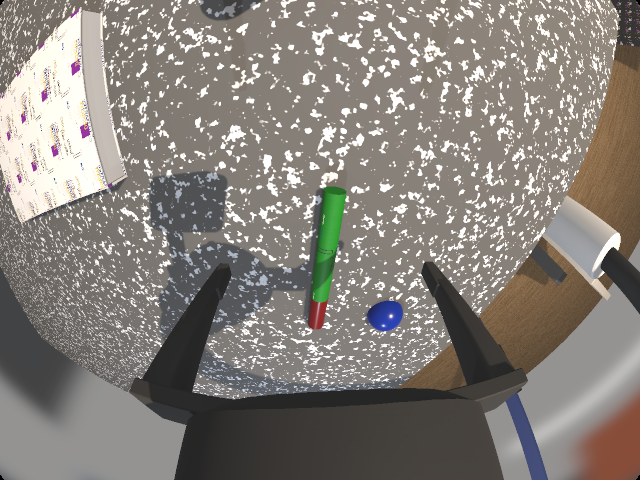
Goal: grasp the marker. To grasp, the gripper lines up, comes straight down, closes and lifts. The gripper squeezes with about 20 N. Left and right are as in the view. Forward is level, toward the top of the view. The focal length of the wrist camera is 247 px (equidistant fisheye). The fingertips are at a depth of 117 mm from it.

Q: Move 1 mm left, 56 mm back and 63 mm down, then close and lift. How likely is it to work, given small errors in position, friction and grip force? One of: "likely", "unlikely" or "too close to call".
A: too close to call

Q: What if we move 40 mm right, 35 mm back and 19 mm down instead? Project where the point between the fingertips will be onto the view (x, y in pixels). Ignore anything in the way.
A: [387, 292]

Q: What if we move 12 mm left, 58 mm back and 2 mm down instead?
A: [306, 337]

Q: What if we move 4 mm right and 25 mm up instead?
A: [339, 308]

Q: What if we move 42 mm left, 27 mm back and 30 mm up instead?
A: [239, 351]
